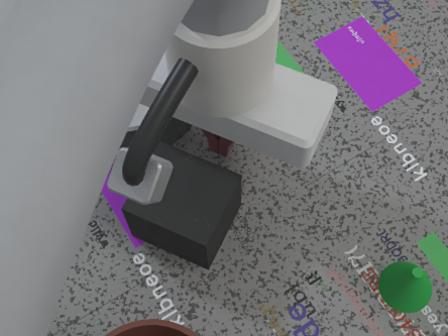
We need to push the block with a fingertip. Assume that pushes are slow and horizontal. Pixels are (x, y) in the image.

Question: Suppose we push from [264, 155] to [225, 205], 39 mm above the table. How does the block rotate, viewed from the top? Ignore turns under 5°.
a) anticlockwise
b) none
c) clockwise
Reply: c
